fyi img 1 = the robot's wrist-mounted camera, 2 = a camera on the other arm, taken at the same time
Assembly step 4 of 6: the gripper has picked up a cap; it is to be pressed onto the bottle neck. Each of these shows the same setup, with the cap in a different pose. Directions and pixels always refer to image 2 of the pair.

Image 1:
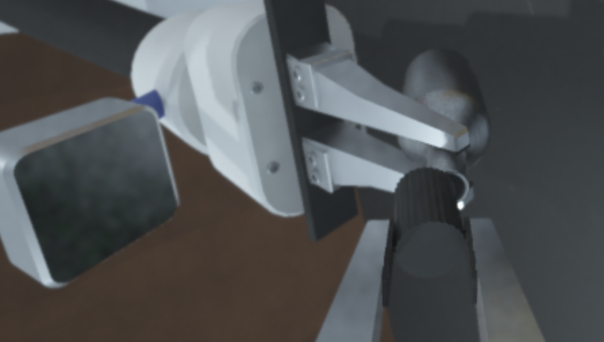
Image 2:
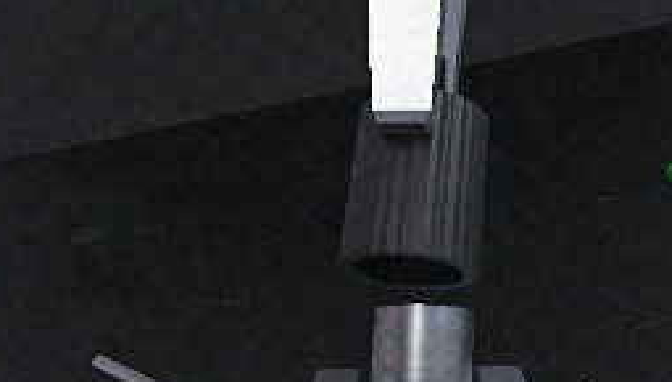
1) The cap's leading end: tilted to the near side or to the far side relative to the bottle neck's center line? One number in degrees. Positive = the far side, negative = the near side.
-4

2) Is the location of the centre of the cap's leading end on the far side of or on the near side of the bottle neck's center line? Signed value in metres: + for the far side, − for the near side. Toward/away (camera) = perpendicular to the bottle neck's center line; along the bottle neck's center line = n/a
-0.0064

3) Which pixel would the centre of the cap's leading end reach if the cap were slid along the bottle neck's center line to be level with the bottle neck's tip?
(407, 301)

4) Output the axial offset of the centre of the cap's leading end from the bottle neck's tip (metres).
0.0032

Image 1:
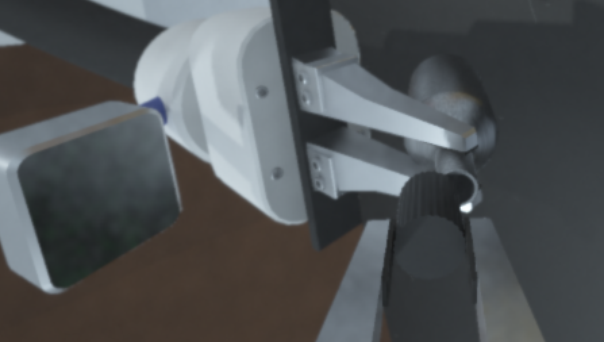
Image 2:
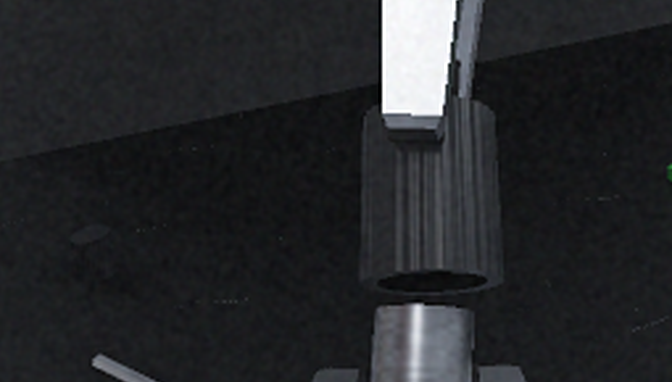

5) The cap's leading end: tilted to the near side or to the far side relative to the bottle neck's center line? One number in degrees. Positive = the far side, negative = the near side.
0

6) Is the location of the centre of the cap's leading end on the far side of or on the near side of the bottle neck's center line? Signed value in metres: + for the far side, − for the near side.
-0.0078

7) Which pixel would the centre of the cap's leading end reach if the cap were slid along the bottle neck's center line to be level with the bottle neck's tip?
(431, 300)

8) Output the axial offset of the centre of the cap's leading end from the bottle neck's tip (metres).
0.0019

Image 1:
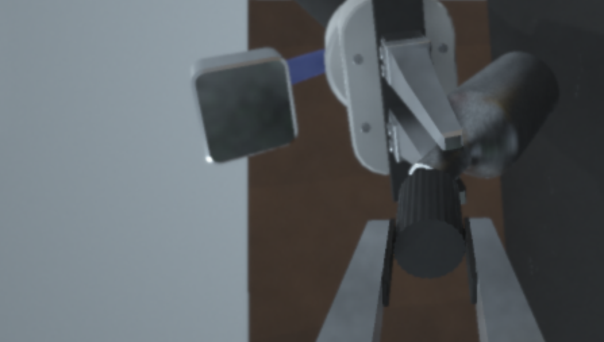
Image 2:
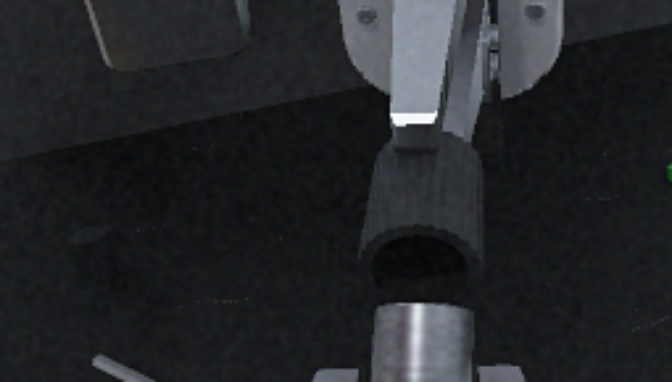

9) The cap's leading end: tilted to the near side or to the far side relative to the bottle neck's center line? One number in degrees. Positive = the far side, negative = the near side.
-33

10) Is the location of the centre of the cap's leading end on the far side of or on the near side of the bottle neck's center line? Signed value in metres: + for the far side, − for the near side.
0.0049

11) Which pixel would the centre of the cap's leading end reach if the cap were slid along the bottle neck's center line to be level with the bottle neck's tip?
(417, 315)

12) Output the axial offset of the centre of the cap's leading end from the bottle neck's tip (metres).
0.0053

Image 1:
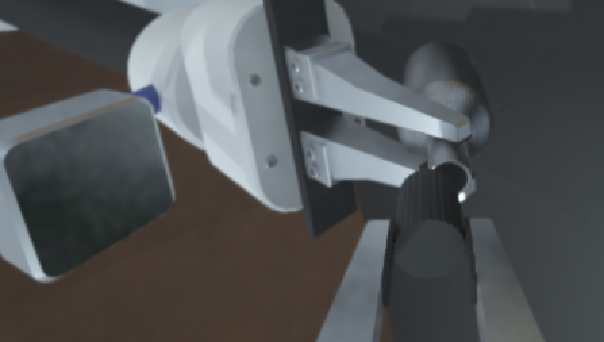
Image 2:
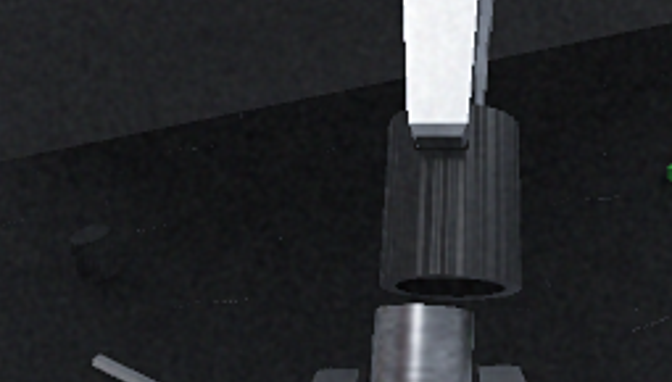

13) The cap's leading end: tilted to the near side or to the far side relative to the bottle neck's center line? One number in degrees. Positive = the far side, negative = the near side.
0

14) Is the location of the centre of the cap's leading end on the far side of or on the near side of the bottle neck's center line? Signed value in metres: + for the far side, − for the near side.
-0.0060

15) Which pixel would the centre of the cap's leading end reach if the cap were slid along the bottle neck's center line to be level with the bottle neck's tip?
(449, 303)

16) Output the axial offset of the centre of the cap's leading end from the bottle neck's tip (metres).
0.0017

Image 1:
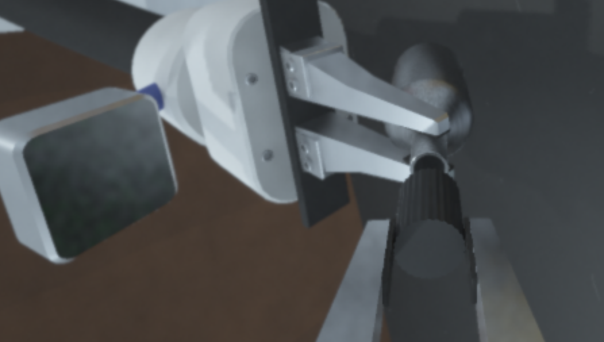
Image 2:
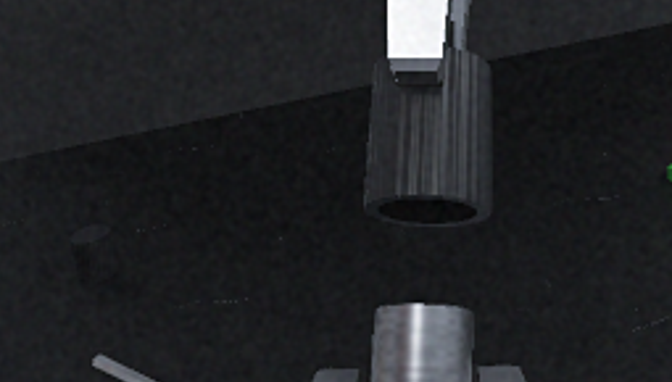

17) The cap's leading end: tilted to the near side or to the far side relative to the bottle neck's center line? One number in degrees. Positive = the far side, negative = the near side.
0

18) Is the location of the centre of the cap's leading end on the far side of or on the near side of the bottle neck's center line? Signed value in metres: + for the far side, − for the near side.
0.0000

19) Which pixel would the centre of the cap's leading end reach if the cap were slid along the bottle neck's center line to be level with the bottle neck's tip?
(423, 310)

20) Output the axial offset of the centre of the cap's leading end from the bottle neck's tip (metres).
0.0118
